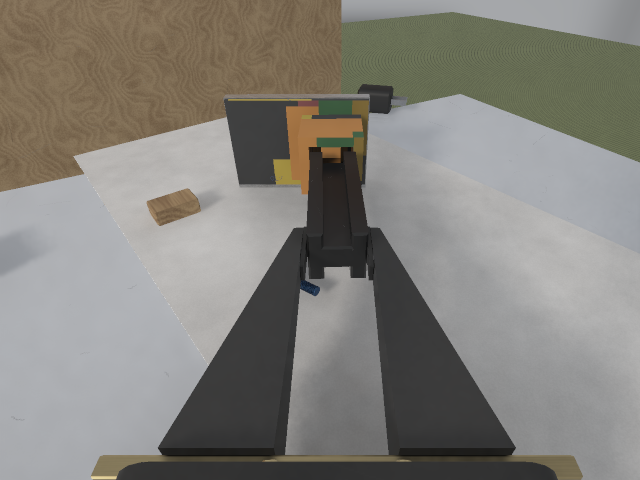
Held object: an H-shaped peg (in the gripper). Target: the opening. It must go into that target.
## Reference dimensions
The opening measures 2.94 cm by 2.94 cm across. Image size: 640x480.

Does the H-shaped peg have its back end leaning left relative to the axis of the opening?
no
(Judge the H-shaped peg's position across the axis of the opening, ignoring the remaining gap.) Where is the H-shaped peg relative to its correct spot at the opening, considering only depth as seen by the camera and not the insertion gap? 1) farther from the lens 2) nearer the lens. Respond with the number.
2
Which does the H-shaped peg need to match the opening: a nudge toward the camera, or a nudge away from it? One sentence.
It needs a nudge away from the camera.
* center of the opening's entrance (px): (331, 167)
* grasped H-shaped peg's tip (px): (333, 171)
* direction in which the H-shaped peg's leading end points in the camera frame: [-0.03, -0.63, 0.78]
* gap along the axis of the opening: 0.0085 m
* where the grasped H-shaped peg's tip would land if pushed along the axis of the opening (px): (333, 165)
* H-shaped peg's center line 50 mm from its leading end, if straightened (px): (332, 213)
